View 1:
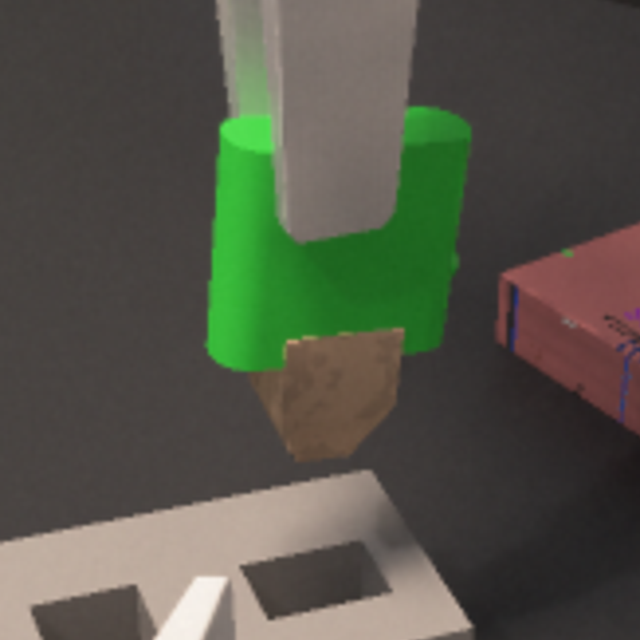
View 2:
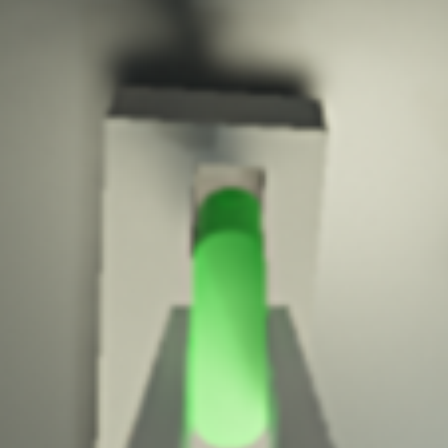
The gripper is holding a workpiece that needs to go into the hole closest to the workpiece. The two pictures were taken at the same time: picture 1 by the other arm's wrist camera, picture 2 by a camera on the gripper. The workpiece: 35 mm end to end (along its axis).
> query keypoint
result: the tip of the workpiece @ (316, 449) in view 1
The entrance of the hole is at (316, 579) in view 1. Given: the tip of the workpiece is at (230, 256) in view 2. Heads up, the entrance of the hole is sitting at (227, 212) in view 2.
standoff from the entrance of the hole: 17.2 mm
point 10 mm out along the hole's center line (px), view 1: (315, 503)
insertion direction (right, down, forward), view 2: [0.01, -0.40, 0.91]

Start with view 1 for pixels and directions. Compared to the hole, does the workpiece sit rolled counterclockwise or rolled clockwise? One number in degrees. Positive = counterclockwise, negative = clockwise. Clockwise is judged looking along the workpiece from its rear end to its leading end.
+3
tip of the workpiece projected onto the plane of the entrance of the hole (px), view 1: (317, 582)

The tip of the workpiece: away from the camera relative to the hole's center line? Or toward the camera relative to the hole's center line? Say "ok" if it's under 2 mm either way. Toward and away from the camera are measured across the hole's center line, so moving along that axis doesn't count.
ok

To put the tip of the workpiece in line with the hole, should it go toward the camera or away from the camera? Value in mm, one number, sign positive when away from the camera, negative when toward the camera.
+0.6
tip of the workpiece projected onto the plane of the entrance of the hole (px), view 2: (231, 213)

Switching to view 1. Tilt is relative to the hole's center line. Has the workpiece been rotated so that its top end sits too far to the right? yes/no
yes

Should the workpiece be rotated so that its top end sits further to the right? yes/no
no
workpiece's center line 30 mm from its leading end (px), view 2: (229, 328)
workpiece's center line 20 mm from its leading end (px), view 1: (334, 273)
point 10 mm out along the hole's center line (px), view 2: (226, 237)

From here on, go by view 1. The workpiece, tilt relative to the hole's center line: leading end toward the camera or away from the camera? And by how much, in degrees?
toward, 2°
